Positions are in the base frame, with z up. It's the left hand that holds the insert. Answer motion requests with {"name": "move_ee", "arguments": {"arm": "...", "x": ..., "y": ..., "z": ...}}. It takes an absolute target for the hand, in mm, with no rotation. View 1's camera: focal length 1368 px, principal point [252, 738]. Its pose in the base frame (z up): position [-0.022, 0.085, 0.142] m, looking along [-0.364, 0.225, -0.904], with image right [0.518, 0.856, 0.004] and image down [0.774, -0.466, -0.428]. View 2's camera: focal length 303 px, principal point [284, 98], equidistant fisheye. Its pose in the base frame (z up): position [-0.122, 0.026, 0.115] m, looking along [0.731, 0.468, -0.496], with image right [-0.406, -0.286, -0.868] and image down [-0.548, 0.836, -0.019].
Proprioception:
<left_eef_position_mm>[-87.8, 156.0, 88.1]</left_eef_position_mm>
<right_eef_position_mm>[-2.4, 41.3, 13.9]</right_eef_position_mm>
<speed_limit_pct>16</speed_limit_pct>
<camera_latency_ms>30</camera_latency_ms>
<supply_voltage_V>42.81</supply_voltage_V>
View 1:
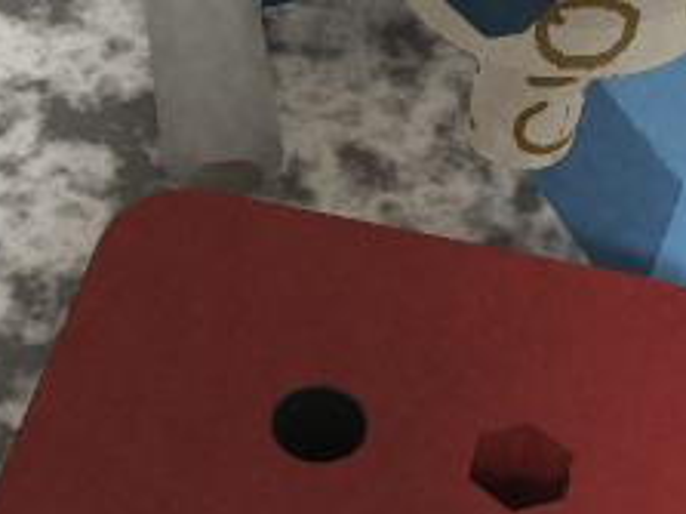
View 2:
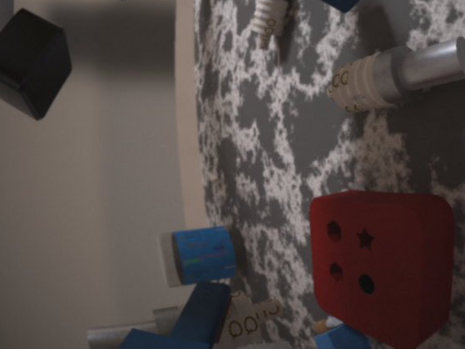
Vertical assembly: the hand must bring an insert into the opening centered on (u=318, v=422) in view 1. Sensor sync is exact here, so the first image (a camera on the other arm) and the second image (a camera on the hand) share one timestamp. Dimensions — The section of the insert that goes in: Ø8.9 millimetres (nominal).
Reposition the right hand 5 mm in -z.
{"name": "move_ee", "arguments": {"arm": "right", "x": -2.4, "y": 41.3, "z": 8.9}}
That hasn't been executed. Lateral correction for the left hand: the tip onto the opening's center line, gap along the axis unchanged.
{"name": "move_ee", "arguments": {"arm": "left", "x": -95.8, "y": 143.8, "z": 88.1}}
